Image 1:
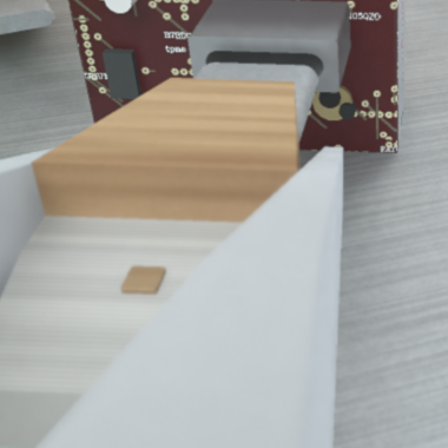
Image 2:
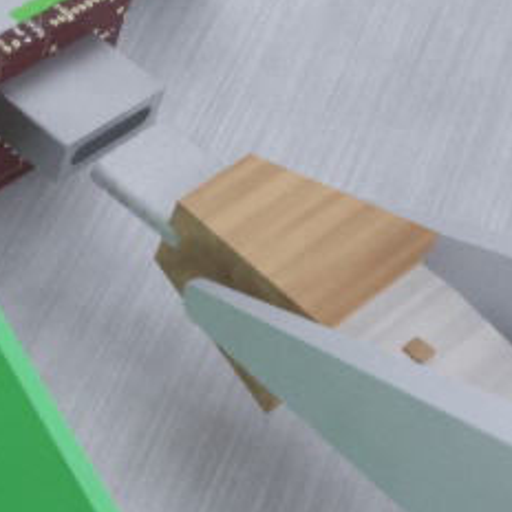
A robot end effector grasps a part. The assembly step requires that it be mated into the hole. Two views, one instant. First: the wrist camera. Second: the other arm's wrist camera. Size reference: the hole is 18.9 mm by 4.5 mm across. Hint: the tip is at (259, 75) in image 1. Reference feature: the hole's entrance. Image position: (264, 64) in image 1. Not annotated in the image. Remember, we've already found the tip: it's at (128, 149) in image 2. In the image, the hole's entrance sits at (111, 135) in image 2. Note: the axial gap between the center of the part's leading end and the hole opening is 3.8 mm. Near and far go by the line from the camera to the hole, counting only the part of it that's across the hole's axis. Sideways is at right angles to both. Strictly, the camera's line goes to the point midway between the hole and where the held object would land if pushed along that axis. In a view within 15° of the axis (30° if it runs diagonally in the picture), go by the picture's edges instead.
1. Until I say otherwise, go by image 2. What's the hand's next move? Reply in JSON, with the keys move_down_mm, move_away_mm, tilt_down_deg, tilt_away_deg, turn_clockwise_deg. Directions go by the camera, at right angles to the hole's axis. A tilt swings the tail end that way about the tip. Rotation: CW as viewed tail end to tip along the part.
{"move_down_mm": 0.0, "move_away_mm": 0.0, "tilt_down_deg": 0, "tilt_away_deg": 0, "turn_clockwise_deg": 0}

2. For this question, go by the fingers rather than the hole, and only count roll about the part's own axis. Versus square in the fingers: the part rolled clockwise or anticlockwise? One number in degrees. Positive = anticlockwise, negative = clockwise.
0

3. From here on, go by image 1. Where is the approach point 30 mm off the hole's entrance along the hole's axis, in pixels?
(218, 165)

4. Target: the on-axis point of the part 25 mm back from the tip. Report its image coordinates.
(220, 160)

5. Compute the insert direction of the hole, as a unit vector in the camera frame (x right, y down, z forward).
[0.03, -0.51, 0.86]

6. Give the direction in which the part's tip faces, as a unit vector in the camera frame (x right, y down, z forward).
[0.03, -0.51, 0.86]

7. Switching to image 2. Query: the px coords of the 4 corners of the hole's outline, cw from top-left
(74, 150), (153, 102), (146, 121), (68, 169)

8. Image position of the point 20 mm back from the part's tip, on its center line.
(224, 224)

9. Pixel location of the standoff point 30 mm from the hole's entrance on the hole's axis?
(255, 249)

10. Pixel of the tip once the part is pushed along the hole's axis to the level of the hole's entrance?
(111, 135)

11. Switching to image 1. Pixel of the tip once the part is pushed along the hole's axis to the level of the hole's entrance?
(264, 64)

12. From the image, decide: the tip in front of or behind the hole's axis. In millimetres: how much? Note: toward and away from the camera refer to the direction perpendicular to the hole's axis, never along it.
0.0 mm
